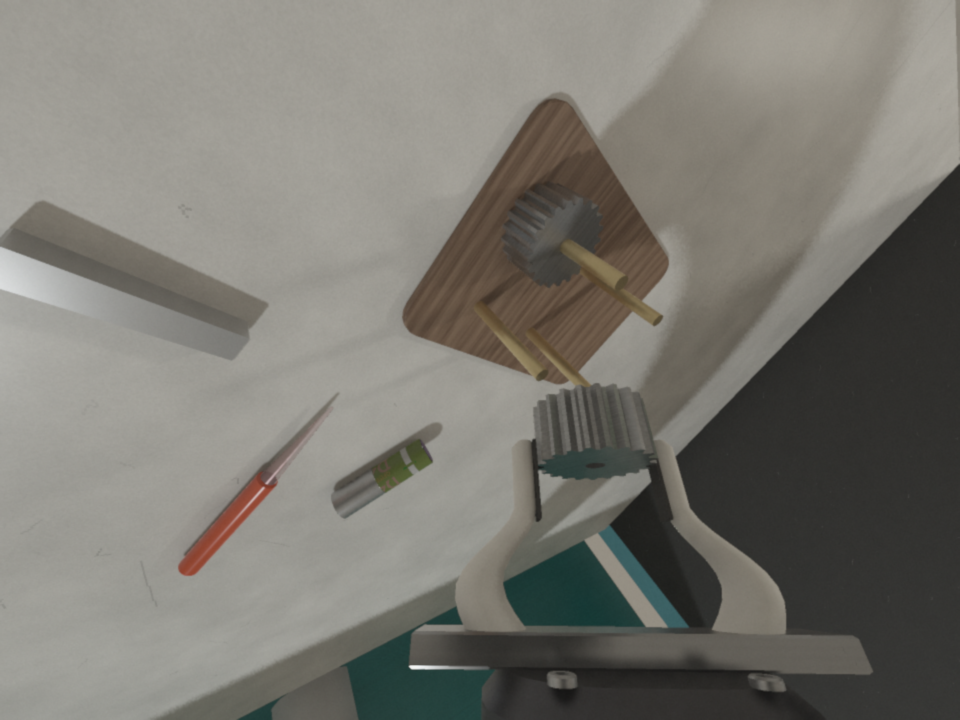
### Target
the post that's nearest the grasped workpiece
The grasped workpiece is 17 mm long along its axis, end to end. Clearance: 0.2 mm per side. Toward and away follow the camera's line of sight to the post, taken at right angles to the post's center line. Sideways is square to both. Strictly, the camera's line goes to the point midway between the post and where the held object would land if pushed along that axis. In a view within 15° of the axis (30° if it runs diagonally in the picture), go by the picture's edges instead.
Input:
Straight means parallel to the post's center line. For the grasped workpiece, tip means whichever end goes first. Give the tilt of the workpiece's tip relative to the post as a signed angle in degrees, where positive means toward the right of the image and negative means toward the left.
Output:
+31°

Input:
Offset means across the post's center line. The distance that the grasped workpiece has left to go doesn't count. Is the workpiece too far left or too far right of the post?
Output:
right
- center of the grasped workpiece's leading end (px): x=586, y=408
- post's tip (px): x=542, y=375
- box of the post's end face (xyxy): [535, 369, 548, 381]
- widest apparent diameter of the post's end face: 15 px
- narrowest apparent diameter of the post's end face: 8 px
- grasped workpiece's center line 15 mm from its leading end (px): x=594, y=458
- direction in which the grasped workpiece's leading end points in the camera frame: [0.01, -0.85, 0.53]
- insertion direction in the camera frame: [-0.48, -0.62, 0.62]
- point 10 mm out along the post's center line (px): x=561, y=396
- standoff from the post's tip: 18 mm
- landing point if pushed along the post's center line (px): x=550, y=370
